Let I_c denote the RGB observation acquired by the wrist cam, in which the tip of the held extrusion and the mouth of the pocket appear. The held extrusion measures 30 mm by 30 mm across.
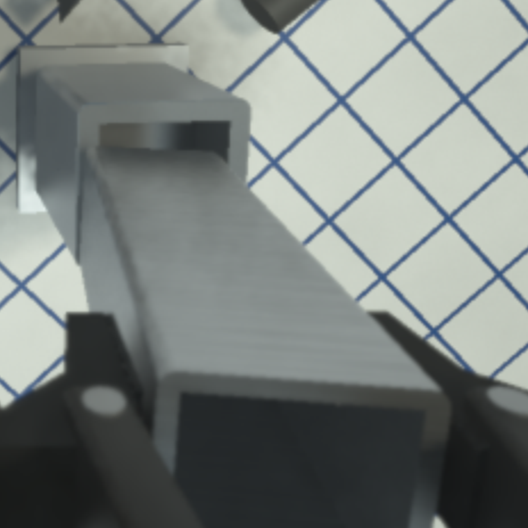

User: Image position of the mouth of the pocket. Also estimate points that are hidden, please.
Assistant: [162, 185]

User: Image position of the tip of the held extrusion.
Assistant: [148, 211]

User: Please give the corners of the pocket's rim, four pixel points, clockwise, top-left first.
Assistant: [99, 123], [230, 120], [223, 245], [95, 250]

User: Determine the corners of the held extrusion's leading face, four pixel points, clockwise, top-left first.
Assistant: [85, 145], [221, 151], [210, 277], [78, 269]

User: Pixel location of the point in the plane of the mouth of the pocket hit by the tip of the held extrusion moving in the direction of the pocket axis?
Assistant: [144, 207]

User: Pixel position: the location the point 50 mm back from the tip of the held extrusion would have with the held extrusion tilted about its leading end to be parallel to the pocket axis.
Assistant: [244, 315]

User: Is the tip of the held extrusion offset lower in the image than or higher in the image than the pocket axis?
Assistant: Lower

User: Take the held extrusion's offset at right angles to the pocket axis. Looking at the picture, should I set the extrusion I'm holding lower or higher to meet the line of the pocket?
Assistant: higher

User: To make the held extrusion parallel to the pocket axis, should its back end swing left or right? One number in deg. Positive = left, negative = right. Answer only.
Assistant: -9
